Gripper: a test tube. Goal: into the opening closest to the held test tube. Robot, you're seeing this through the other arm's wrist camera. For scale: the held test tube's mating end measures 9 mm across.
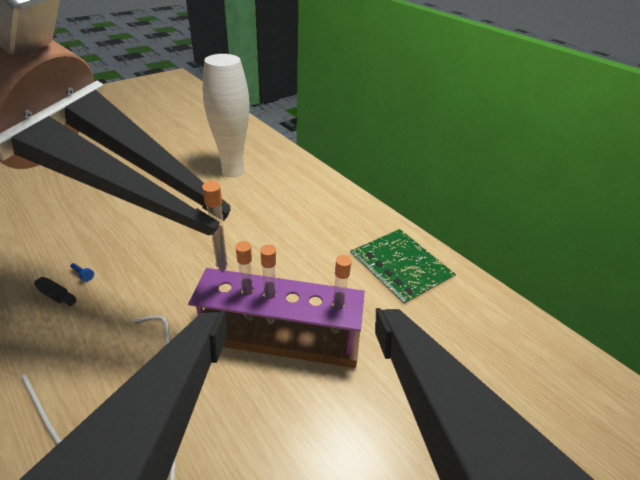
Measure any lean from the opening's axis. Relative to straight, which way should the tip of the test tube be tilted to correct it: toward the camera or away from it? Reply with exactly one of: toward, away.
toward
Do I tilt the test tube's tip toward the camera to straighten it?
Yes.
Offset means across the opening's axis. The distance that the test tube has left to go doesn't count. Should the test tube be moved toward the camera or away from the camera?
toward the camera
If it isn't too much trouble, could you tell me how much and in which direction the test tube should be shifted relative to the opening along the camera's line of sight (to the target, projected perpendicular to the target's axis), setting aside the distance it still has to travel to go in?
2.9 mm toward the camera
